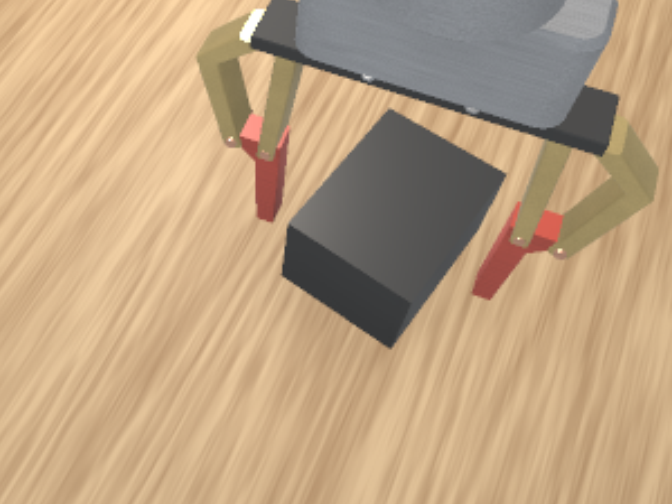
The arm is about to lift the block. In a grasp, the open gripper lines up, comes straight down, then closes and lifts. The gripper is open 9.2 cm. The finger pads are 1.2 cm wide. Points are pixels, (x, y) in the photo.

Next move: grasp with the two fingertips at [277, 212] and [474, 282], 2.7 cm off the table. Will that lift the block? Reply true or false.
true
